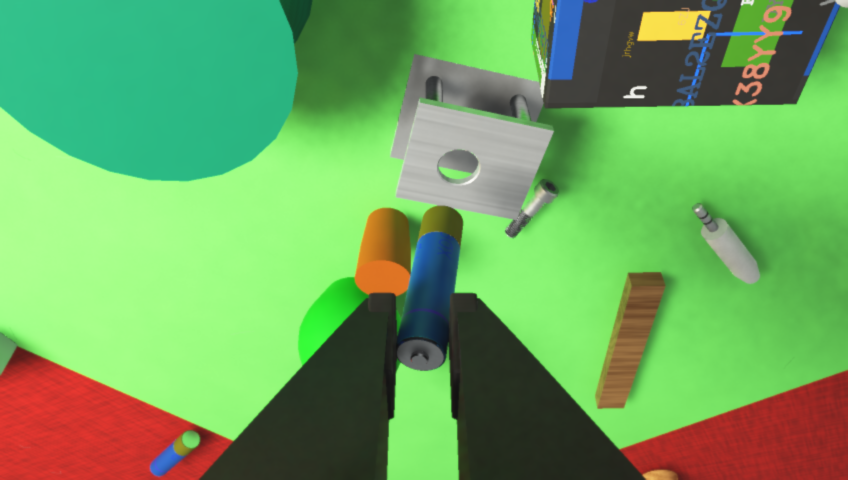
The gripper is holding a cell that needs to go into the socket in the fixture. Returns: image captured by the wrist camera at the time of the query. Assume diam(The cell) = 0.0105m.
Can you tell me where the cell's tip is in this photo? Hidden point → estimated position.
(443, 221)
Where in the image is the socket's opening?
(458, 167)
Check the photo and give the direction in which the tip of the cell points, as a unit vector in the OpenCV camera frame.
[0.13, -0.64, 0.76]
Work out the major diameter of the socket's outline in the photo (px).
41 px
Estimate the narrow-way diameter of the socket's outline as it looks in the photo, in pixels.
34 px
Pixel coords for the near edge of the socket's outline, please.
(457, 150)
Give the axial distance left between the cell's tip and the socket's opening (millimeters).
24 mm
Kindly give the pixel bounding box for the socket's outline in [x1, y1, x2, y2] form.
[438, 150, 479, 184]
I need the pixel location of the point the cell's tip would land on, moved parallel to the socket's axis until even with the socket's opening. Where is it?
(441, 168)
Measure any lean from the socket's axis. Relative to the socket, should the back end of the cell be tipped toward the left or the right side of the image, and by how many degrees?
Toward the right side, 7.3 degrees
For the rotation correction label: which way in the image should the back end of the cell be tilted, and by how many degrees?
Right, 7.3°
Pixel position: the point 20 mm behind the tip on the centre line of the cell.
(433, 274)
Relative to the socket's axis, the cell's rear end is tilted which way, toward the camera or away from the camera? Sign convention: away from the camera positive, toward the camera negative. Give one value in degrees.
-0.9
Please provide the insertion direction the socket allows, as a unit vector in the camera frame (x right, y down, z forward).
[0.00, -0.65, 0.76]
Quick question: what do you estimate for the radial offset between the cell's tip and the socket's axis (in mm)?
5 mm
